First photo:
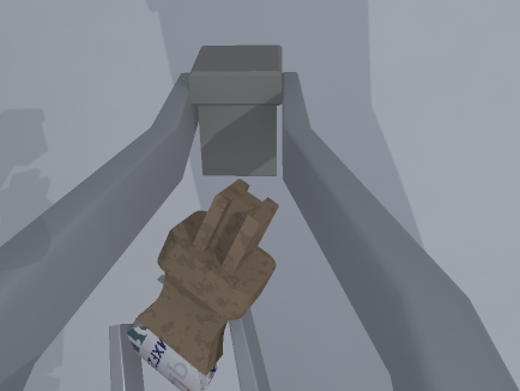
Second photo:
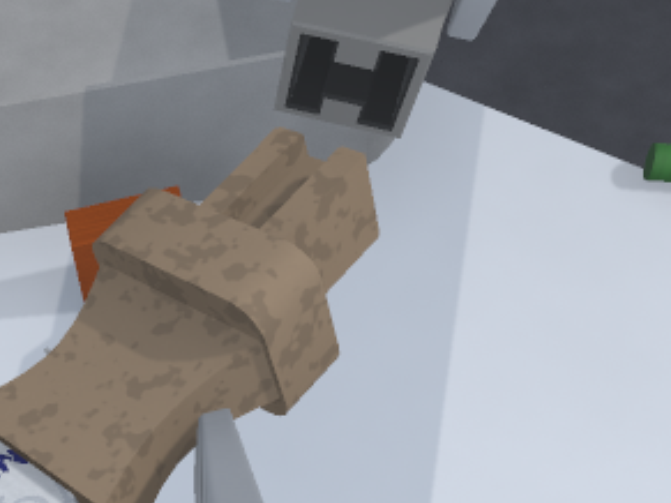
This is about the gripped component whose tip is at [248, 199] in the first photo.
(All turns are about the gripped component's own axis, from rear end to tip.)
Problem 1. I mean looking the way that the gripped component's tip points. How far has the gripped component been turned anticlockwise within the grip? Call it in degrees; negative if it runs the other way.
24
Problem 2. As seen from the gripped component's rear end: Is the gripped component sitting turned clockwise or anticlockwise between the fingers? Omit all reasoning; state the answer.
anticlockwise
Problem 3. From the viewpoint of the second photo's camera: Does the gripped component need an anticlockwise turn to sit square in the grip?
no
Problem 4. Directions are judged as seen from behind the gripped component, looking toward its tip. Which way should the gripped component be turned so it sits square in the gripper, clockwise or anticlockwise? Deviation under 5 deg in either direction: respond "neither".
clockwise
